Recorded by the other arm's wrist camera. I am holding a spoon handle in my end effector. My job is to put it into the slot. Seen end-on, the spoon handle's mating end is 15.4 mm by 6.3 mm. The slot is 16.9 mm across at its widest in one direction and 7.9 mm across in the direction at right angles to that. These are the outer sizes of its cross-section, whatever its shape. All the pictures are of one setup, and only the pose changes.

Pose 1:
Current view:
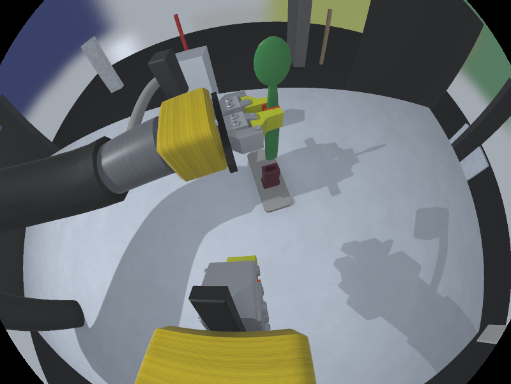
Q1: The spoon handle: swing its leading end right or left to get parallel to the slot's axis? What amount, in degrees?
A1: 0°

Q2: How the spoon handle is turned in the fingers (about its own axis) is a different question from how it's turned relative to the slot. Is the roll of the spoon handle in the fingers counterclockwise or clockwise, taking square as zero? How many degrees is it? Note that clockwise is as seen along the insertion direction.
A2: 0°

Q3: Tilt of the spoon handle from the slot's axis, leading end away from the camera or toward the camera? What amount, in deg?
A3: 0°

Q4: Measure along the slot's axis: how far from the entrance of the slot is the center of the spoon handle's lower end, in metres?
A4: Unclear from this far: roughly 0.0110 to 0.0360 m. A closer look would help.

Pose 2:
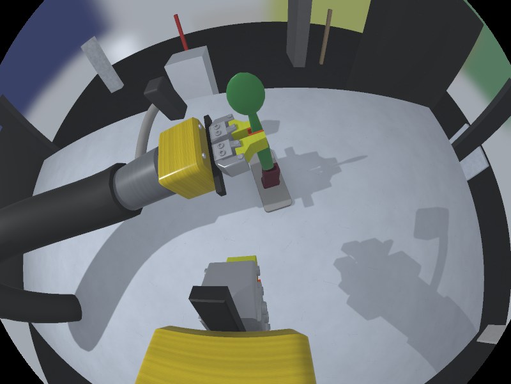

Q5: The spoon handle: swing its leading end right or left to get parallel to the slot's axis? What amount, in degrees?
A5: left, 7°

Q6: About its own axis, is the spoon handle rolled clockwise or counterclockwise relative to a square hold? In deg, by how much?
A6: 0°

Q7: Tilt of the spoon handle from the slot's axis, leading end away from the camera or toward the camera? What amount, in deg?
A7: away, 5°

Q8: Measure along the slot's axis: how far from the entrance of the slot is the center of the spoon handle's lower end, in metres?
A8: Unclear from this far: roughly 0.0000 to 0.0180 m. A closer look would help.

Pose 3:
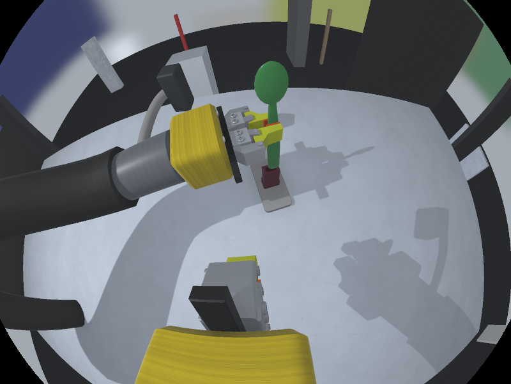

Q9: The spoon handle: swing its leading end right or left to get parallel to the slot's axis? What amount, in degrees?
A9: left, 2°

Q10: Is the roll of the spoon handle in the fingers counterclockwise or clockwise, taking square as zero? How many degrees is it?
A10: clockwise, 3°

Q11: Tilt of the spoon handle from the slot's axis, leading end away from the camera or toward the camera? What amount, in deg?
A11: toward, 1°

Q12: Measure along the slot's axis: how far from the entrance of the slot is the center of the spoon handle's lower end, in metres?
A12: Unclear from this far: roughly 0.0000 to 0.0160 m. A closer look would help.

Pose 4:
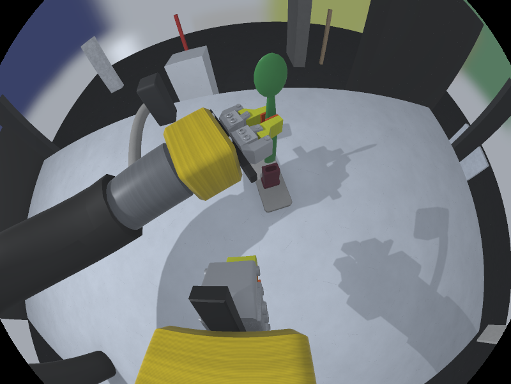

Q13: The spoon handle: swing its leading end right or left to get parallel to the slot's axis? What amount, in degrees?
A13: 0°

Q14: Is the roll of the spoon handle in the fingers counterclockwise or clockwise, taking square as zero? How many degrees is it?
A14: clockwise, 13°

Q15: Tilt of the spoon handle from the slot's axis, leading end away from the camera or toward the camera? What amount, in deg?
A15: 0°

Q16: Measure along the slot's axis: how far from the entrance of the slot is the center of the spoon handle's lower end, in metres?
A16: Unclear from this far: roughly 0.0000 to 0.0210 m. A closer look would help.

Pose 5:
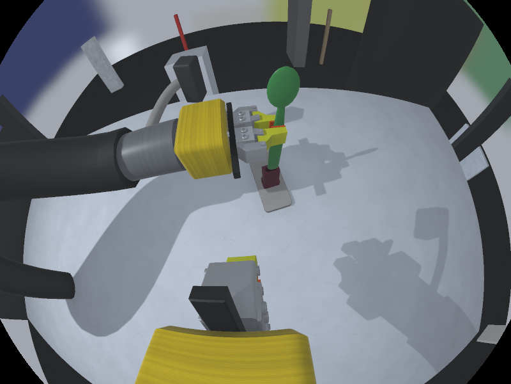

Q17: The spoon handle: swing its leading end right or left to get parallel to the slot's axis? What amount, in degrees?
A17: right, 3°

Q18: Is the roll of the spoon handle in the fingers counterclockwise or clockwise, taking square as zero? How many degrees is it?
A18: counterclockwise, 4°

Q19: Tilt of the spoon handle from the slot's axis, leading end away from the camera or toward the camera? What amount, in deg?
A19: toward, 1°

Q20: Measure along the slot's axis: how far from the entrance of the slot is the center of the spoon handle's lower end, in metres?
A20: Unclear from this far: roughly 0.0000 to 0.0120 m. A closer look would help.

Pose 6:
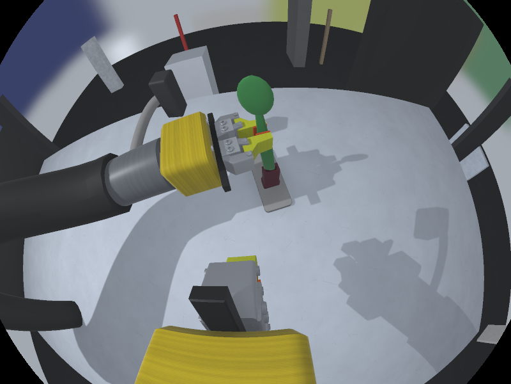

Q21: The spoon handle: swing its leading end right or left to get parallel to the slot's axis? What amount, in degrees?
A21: left, 5°

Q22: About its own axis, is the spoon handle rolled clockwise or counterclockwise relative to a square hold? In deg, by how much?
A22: clockwise, 23°

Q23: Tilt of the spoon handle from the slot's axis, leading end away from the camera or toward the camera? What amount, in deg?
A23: away, 4°

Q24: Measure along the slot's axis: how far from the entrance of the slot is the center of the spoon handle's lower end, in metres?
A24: Unclear from this far: roughly 0.0000 to 0.0120 m. A closer look would help.
